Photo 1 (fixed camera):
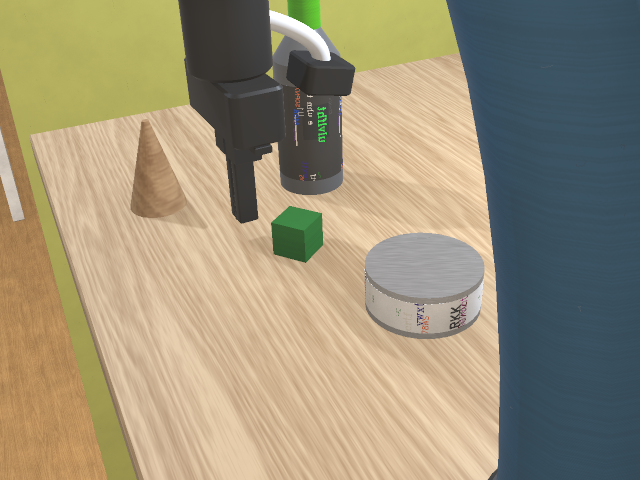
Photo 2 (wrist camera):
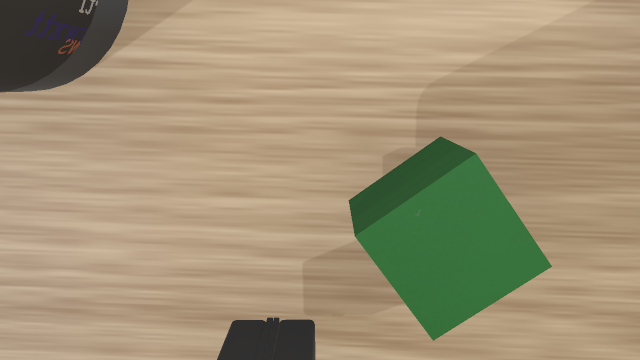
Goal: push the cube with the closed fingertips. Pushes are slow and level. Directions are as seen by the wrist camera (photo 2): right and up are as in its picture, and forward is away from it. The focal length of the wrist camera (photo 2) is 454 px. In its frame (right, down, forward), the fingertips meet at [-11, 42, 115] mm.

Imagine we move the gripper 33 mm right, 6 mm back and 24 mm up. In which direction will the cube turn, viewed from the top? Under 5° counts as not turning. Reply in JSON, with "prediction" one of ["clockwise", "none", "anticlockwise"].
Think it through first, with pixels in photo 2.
The push goes from [274, 346] to [408, 257].
In photo 2, it goes mostly right.
The center of mass is at [437, 229]. Projected to the push's height, it's at [441, 234].
The push's line passes through the center of mass.
Pushing right, through the center of mass, slides it with almost no turn.
Answer: {"prediction": "none"}
